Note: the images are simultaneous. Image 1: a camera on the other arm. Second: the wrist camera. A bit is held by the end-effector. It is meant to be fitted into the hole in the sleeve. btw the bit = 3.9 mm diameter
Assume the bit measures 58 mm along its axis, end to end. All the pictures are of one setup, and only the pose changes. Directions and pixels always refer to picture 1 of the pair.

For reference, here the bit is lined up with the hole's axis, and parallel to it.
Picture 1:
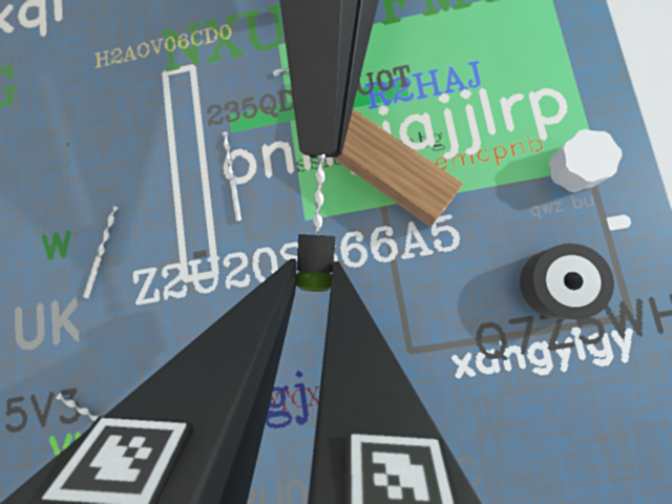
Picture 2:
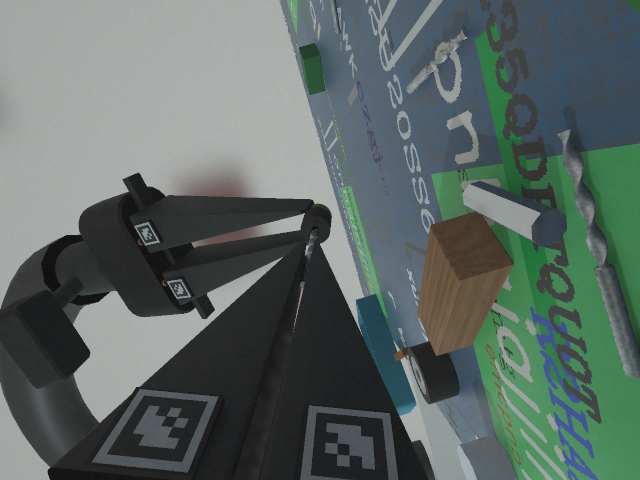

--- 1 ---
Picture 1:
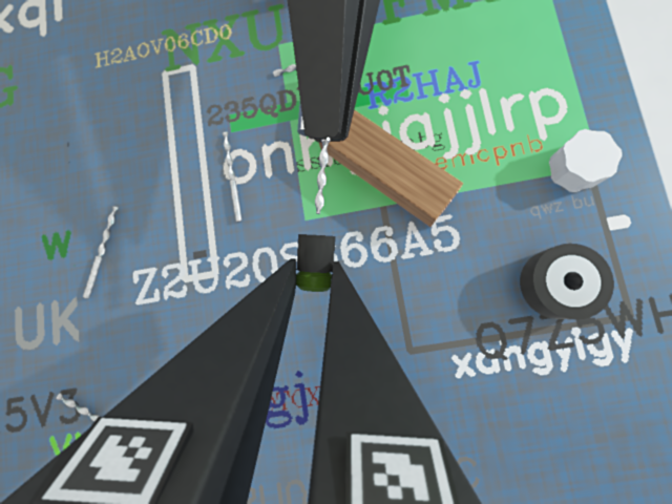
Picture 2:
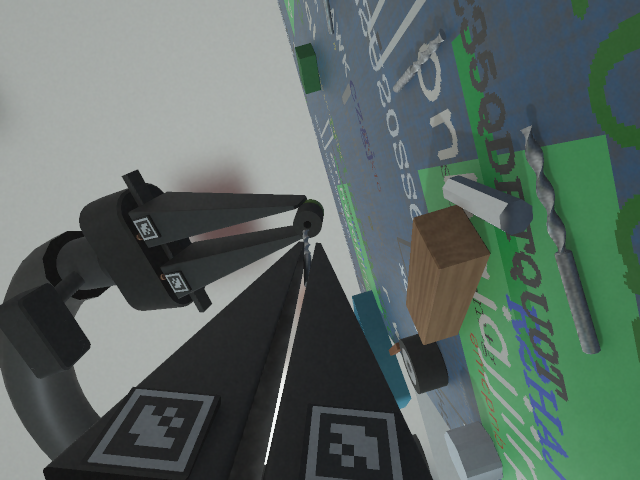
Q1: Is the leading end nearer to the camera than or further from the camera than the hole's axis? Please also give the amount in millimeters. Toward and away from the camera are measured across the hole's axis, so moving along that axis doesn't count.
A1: 0.0 mm

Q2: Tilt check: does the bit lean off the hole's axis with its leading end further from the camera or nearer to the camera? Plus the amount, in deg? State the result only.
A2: nearer, 6.4°

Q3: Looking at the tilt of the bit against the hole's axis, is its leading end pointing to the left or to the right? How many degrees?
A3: left, 2.7°
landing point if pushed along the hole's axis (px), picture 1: (316, 235)
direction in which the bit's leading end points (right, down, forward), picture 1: [-0.10, 0.99, -0.06]

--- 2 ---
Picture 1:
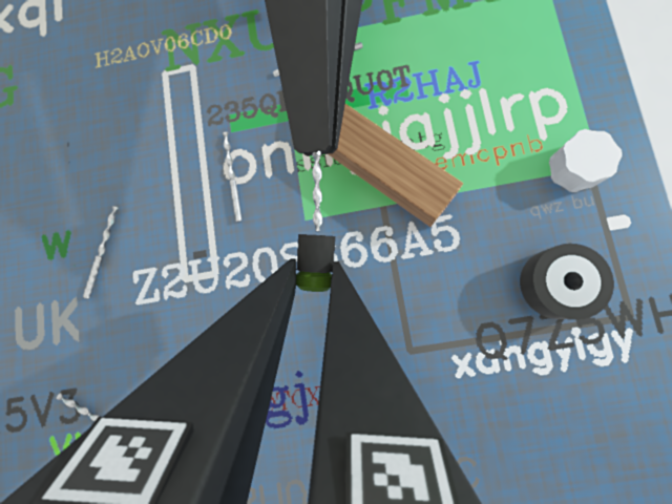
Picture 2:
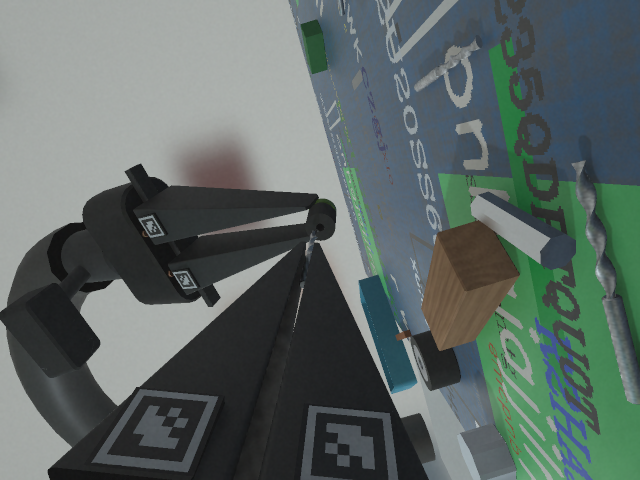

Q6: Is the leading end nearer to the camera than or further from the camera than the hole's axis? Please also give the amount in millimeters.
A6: nearer, 3.0 mm

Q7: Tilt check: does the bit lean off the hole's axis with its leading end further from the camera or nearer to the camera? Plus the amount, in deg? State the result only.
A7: nearer, 1.9°

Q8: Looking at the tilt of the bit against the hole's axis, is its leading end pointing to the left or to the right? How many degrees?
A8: right, 3.9°
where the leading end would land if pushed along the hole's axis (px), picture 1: (317, 235)
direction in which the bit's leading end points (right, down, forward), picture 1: [0.01, 1.00, 0.02]
